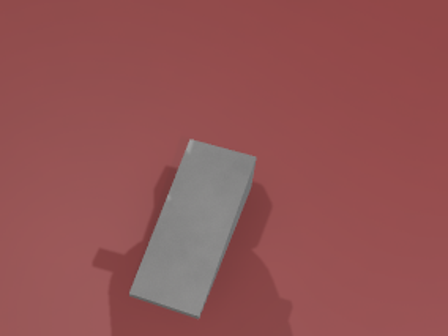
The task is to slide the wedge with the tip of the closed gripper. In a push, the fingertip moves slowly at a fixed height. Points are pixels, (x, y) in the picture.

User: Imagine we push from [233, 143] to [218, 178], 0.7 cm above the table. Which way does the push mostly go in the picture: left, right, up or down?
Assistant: down

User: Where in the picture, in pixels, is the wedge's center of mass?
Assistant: [201, 212]

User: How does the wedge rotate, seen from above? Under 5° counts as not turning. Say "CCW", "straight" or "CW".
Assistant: straight
